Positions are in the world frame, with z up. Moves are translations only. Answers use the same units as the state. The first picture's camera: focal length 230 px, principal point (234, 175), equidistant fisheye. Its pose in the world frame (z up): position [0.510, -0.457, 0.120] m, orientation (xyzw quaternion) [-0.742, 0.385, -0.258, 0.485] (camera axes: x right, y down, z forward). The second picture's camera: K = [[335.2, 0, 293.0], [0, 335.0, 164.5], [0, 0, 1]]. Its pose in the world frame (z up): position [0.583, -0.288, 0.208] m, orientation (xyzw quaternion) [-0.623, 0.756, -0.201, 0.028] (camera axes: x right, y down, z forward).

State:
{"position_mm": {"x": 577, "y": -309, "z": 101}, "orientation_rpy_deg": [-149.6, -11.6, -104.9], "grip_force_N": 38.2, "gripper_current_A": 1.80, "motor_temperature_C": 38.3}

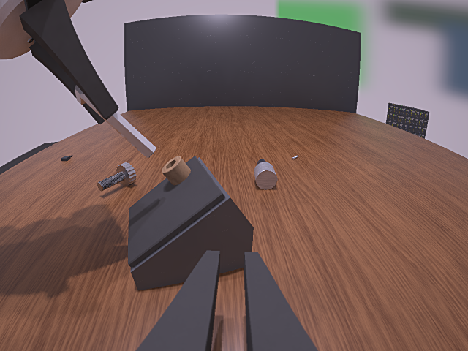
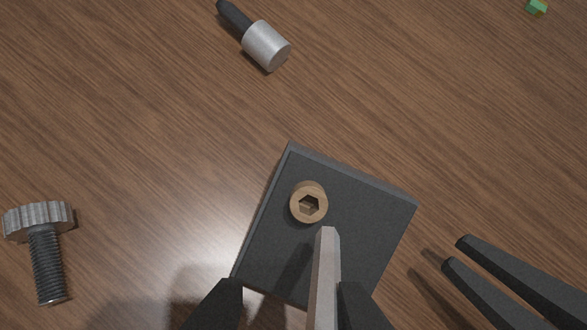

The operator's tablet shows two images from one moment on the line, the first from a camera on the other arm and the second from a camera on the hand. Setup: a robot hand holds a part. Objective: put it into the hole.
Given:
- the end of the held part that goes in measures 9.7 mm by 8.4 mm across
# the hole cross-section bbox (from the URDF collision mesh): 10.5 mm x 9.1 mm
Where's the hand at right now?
{"x": 577, "y": -309, "z": 101}
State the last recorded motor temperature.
38.3 C
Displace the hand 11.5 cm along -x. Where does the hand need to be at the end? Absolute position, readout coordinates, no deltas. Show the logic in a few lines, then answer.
Now at {"x": 577, "y": -309, "z": 101}
Move by {"x": -115, "y": 0, "z": 0}
x: 577 - 115 = 462
y: -309 + 0 = -309
z: 101 + 0 = 101
=> {"x": 462, "y": -309, "z": 101}
